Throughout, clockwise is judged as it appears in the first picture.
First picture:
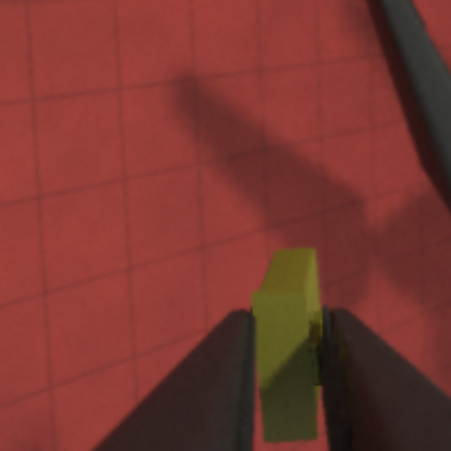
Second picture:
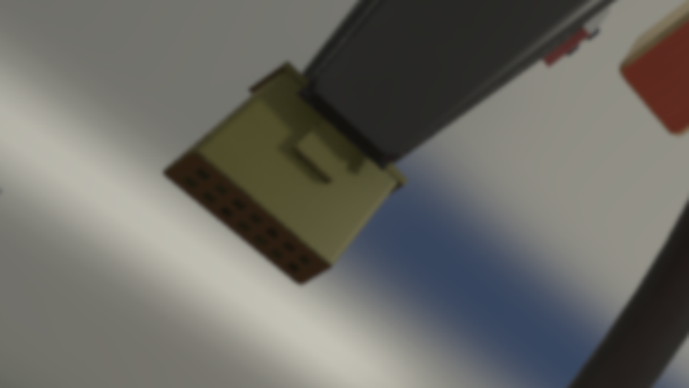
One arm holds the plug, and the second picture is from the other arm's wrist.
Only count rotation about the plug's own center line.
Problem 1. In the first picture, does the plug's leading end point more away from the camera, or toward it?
away

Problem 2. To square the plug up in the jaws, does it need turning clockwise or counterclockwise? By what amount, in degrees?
5° clockwise

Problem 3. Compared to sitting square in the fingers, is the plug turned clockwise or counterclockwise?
counterclockwise
